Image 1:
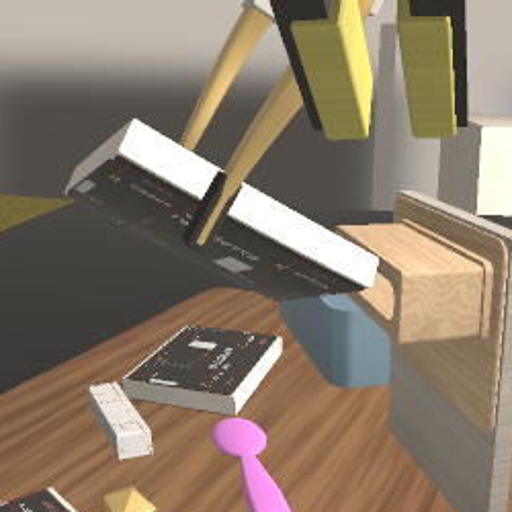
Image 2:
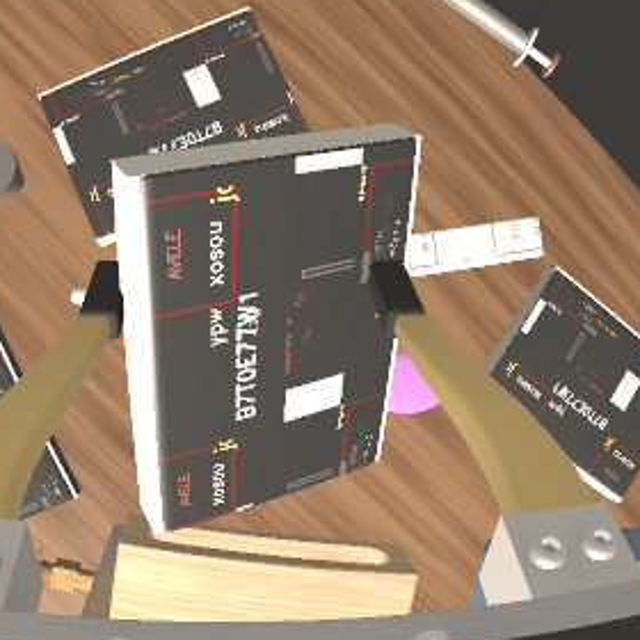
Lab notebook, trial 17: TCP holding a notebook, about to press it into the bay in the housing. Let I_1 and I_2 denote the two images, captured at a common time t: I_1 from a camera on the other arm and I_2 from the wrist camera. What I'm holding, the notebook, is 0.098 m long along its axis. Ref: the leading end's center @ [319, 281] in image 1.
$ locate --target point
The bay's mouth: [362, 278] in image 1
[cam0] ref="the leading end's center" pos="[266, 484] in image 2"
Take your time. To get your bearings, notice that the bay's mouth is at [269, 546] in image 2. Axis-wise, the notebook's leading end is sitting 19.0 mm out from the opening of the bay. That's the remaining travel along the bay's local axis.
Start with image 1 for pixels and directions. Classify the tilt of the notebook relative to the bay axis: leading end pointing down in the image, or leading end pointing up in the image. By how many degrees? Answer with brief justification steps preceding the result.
Leading end at [319, 281]
50 mm back along its center line: [210, 225]
If it were straight, that would be at [190, 286]
The difference has a component of 58.7 px up in the image
At about 2.75 px/mm, that's 58.7 / 2.75 = 21.3 mm
Its rear end leans asin(21.3 / 50) = 25° that way, so its leading end points down in the image
=> down, 25°
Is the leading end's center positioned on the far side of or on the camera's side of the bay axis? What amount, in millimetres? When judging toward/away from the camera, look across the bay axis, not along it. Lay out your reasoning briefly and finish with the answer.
Image 1: leading end at [319, 281], bay at [362, 278]
Image 2: leading end at [266, 484], bay at [269, 546]
Let g be the gap along the axis, d the offset away from image 1's camera, and s the offset downward in image 1
s ≈ 0.4 mm
In image 1 it looks 16.9 mm out along the axis: 0.95 g + 0.31 d = 16.9
In image 2 it looks -3.7 mm across the axis (right is positive): 0.9 d - 0.43 s = -3.7
Solving: g = 19.1 mm, d = -3.9 mm
=> camera's side, 3.9 mm
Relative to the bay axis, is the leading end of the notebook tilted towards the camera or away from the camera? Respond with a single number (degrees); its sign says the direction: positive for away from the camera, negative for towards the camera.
18
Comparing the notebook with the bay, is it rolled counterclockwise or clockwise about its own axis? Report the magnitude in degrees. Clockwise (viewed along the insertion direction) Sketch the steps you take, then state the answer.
Across its leading end, its midline runs from [315, 296] to [323, 267]
Matched to the bay, that would run from [311, 295] to [327, 267]
So it's rolled about 24° counterclockwise
=> counterclockwise, 24°
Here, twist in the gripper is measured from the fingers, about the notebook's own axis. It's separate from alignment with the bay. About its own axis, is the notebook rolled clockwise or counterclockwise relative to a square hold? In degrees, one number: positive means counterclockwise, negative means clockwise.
24
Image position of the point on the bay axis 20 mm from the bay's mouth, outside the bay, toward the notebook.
[314, 280]
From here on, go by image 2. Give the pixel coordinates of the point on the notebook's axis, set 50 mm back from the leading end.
[273, 336]
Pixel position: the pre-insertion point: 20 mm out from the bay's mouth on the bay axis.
[280, 481]
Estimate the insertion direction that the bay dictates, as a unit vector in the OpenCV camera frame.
[-0.15, 0.98, -0.09]
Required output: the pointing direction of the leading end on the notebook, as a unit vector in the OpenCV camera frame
[0.00, 0.91, 0.41]
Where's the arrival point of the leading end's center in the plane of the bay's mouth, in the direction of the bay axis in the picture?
[256, 545]
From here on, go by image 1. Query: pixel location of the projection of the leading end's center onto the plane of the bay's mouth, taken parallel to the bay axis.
[365, 279]
